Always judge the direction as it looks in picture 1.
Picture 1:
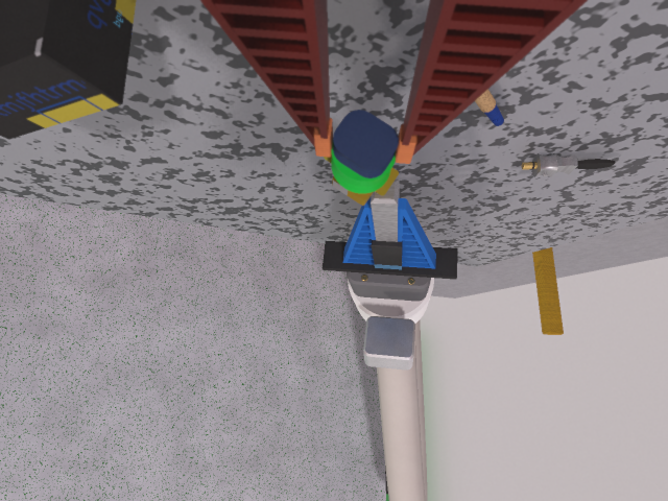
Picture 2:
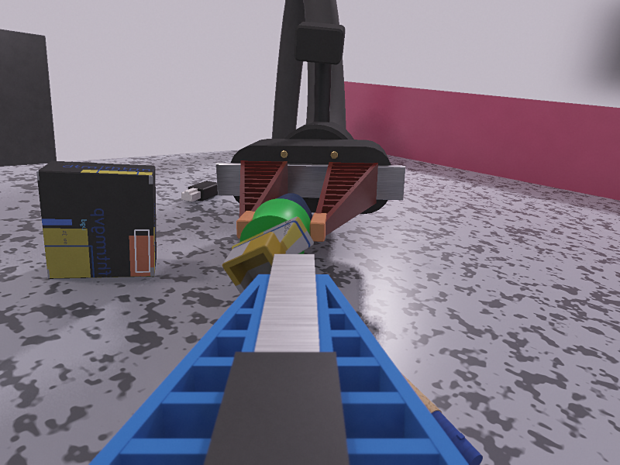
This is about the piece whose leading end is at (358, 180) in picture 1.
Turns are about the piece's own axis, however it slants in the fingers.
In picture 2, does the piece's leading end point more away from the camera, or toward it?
Toward
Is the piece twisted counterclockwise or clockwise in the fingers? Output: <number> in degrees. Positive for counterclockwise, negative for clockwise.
-28
